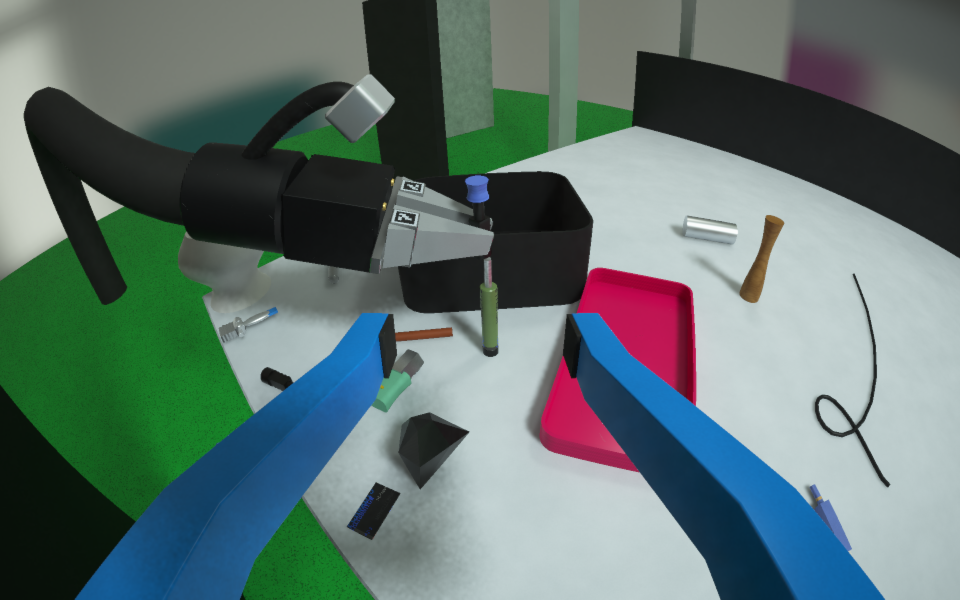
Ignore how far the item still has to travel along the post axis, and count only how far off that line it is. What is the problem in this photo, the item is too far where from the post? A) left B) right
A

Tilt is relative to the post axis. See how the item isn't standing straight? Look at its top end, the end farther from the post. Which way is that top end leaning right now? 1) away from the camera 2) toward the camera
2

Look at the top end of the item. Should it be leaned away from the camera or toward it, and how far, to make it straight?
Away from the camera, 5 degrees
